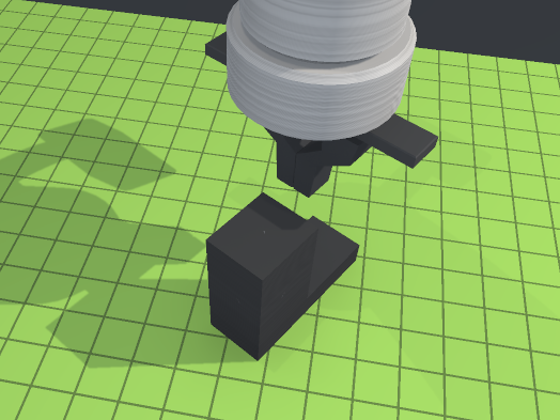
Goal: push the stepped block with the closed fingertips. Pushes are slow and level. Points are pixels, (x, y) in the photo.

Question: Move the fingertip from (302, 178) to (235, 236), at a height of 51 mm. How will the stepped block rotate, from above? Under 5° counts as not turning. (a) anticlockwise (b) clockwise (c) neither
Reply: a
